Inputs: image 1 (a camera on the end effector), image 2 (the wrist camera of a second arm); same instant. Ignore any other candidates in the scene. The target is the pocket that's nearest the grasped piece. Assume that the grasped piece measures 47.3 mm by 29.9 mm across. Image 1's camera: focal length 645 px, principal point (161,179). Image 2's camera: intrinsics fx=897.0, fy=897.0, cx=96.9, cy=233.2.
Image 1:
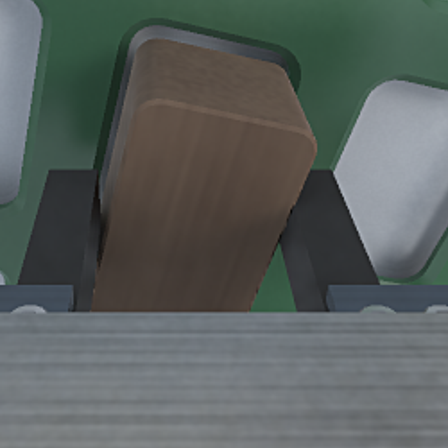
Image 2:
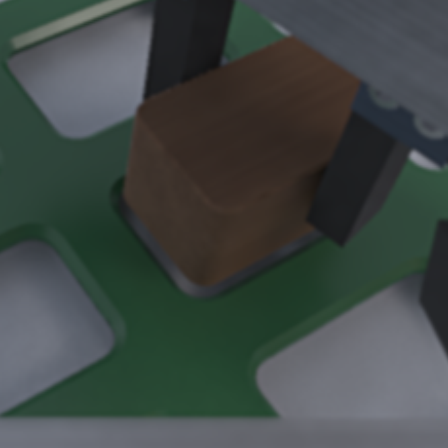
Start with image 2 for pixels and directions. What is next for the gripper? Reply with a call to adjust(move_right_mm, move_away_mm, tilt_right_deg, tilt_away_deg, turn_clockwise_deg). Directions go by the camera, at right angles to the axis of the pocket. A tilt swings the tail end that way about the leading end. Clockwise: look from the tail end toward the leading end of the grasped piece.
adjust(-0.1, 0.3, 0, 0, 0)
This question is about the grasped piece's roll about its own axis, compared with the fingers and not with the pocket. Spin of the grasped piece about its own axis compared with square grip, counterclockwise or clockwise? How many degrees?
13° clockwise
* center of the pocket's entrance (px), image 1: (185,152)
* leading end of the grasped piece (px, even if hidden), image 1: (186,156)
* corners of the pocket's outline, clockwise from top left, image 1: (134,22), (298,59), (225,256), (88,231)
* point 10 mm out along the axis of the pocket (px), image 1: (187,178)
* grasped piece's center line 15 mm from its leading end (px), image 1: (190,197)
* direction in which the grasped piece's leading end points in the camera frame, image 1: [-0.01, -0.54, 0.84]
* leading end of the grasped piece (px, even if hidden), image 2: (245,194)
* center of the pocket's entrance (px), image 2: (244,196)
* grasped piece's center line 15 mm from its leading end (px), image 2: (260,150)
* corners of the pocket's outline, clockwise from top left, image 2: (108,191), (285,106), (377,201), (195,301)
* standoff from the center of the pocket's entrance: 1.1 mm
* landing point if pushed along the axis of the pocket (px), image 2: (244,197)
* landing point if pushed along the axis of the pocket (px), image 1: (186,153)
